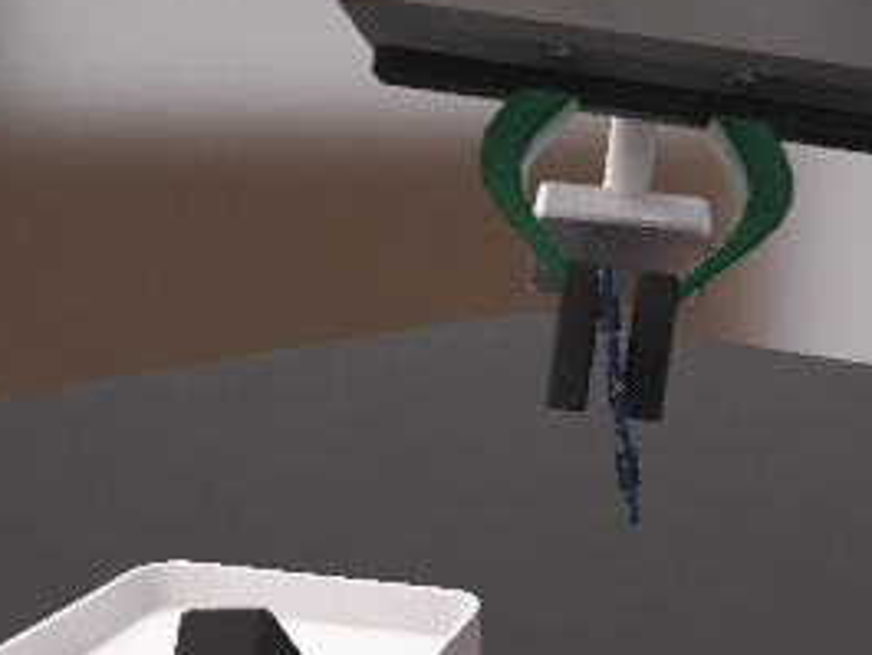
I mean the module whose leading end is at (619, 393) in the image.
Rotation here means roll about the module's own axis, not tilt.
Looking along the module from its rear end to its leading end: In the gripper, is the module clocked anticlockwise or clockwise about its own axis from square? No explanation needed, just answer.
clockwise
